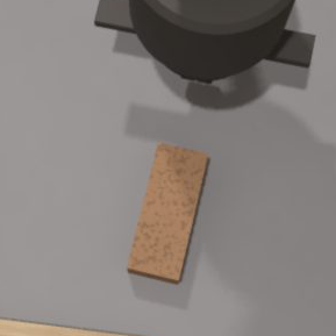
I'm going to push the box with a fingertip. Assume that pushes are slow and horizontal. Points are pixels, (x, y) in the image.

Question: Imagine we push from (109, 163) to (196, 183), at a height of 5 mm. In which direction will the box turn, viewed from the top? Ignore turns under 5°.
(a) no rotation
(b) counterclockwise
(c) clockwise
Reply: c

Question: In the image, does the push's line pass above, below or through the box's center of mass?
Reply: Above it

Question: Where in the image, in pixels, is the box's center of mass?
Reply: (167, 214)
